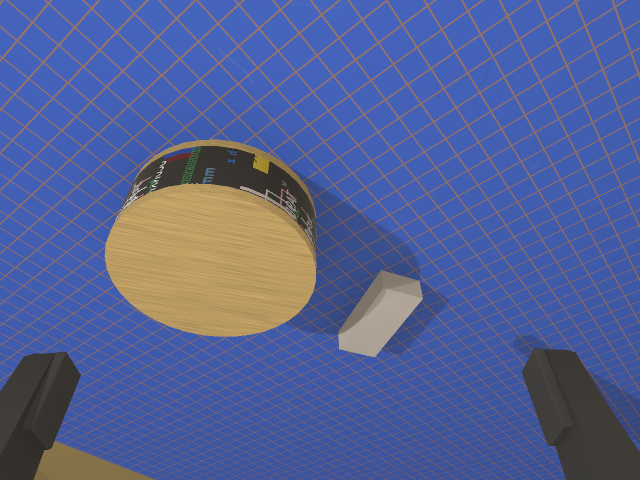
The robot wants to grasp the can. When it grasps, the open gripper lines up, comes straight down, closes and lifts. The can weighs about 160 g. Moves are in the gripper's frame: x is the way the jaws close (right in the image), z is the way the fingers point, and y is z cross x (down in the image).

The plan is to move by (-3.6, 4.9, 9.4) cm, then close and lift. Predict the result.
It's held firmly, and lifts cleanly.

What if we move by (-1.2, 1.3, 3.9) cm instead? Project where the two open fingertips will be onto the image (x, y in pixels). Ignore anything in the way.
(97, 274) and (432, 271)
